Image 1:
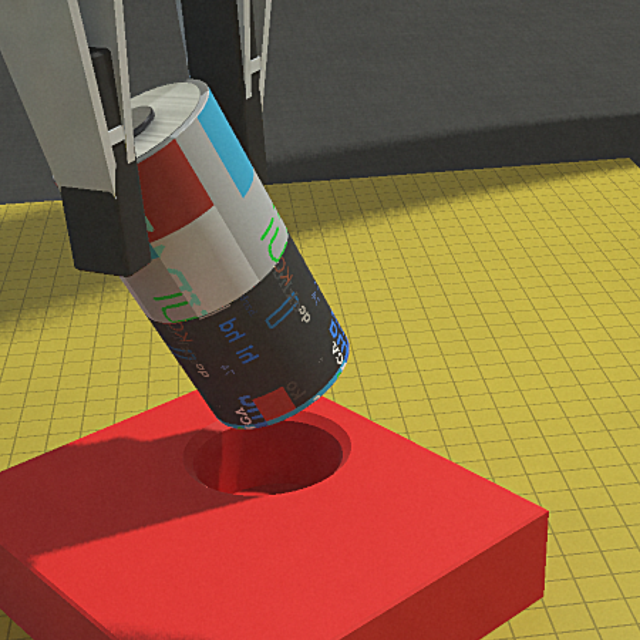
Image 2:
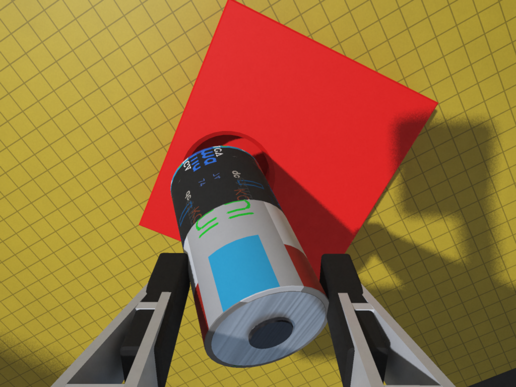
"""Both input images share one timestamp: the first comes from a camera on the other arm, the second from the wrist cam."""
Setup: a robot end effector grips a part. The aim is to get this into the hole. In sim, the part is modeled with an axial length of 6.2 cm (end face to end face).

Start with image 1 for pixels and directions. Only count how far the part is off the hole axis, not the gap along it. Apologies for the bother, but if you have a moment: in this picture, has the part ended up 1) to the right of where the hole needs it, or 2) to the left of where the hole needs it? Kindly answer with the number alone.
1
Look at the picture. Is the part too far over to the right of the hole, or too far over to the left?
right
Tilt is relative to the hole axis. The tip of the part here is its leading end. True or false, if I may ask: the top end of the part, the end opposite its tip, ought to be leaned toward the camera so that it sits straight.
False
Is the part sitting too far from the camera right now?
Yes
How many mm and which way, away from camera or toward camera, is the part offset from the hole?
0.6 mm away from the camera.
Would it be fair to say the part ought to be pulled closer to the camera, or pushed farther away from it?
pulled
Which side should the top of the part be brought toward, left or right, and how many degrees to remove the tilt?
Right, 23°
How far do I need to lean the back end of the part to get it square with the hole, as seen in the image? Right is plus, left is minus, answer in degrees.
23°
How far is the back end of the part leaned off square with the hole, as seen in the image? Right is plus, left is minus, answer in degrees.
-23°
